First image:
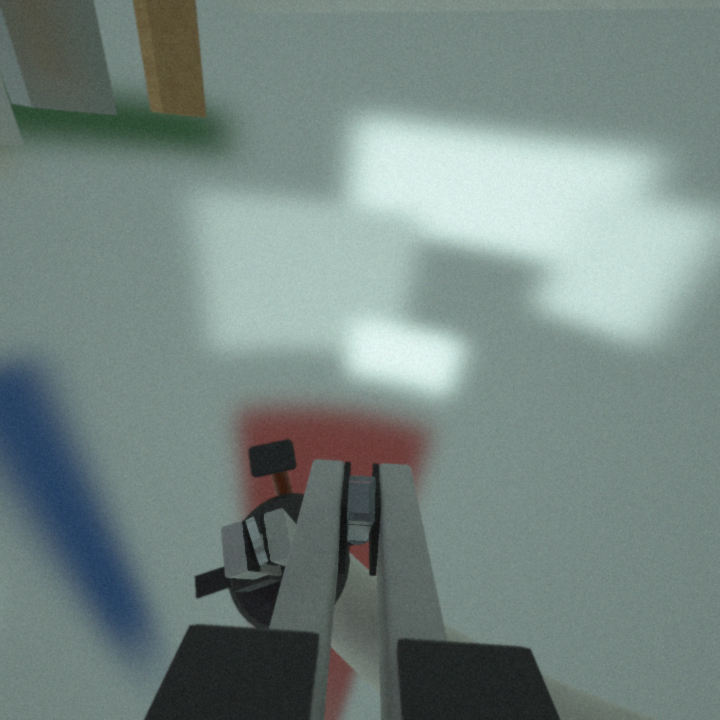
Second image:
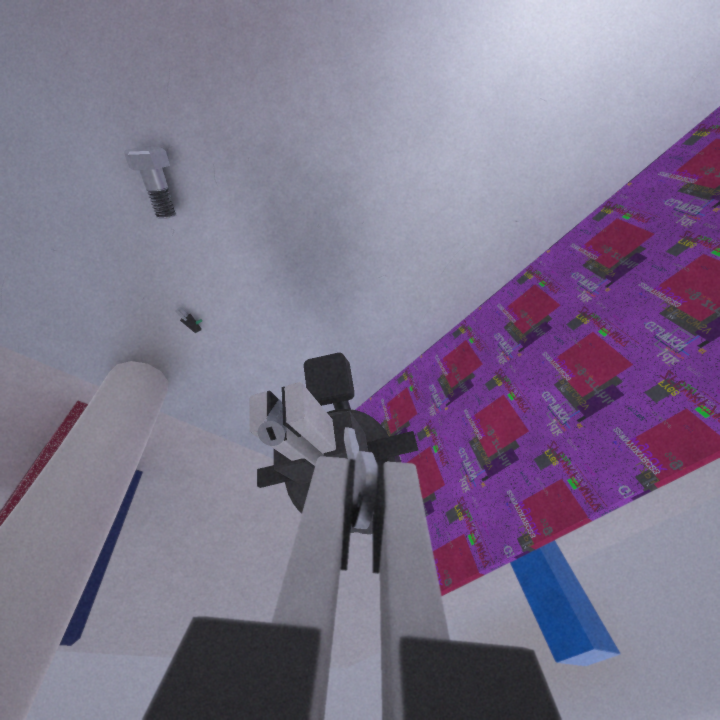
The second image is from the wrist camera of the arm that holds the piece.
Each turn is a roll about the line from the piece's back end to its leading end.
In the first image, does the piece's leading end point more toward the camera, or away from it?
toward
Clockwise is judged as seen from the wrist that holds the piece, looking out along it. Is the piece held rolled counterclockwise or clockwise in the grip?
clockwise
